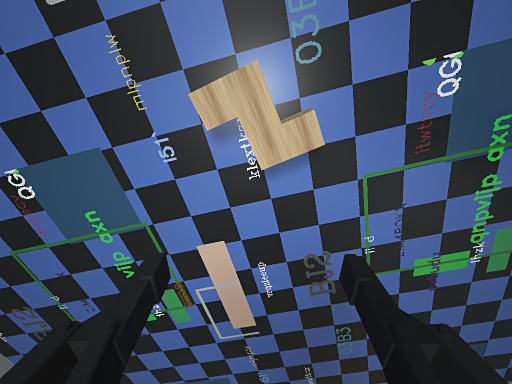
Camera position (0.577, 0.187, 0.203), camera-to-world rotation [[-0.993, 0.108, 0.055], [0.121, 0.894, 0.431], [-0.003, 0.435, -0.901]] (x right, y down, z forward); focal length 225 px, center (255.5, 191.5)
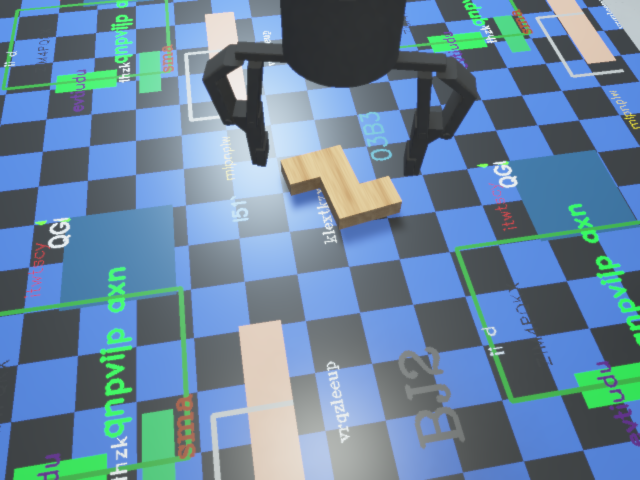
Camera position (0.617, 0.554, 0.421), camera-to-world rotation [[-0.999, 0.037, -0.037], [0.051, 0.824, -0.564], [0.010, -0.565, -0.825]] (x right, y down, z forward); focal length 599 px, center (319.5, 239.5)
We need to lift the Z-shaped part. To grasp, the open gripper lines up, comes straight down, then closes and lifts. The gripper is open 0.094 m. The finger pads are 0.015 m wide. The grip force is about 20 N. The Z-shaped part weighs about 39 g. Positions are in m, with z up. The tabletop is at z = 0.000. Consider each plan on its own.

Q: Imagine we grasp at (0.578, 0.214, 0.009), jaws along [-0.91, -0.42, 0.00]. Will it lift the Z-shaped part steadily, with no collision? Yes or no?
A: Yes

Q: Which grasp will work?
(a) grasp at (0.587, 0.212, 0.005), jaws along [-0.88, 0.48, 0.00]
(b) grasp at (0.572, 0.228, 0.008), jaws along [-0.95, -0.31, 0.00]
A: (b)

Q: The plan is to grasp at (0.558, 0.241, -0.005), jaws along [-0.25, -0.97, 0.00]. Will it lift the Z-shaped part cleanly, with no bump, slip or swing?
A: No.

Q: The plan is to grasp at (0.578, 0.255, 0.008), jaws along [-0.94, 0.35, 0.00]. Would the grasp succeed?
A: No

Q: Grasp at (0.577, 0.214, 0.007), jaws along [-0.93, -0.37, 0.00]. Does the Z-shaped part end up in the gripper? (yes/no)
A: yes

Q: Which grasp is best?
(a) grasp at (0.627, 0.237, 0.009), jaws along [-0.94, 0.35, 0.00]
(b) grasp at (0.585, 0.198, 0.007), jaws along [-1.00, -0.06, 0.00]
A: (b)
